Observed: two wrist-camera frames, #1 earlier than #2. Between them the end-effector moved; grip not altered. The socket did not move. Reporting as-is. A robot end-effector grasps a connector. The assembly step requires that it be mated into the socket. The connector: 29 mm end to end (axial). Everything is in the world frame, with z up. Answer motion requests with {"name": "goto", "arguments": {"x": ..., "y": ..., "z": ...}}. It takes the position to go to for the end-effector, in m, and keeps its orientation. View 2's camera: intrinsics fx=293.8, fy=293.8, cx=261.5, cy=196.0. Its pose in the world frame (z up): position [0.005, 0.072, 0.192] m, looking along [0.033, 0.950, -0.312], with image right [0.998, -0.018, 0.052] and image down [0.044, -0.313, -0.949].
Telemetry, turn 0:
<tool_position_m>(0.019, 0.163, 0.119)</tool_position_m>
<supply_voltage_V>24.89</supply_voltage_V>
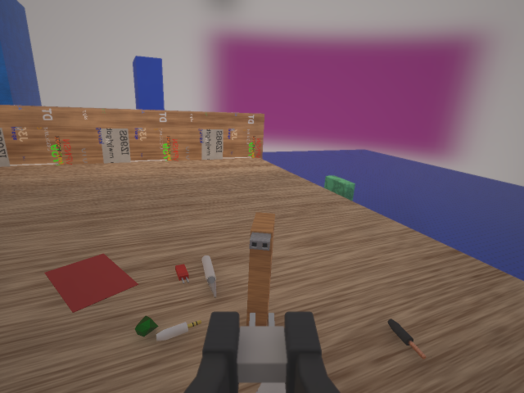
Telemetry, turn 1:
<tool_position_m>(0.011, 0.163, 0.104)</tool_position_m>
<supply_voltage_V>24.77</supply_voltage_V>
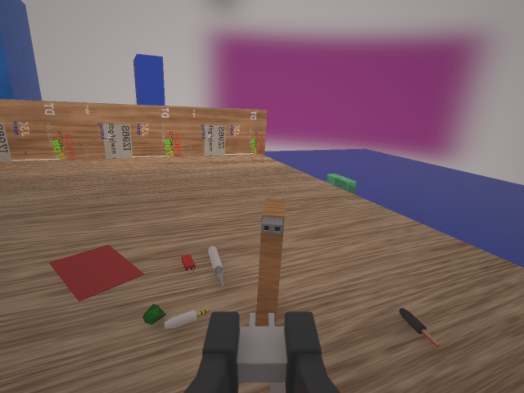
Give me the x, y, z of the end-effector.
(0.011, 0.163, 0.104)

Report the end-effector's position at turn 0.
(0.019, 0.163, 0.119)

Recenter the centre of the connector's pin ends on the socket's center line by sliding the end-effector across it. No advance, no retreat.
{"name": "goto", "arguments": {"x": 0.010, "y": 0.163, "z": 0.104}}

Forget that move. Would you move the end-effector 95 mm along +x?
{"name": "goto", "arguments": {"x": 0.106, "y": 0.163, "z": 0.104}}
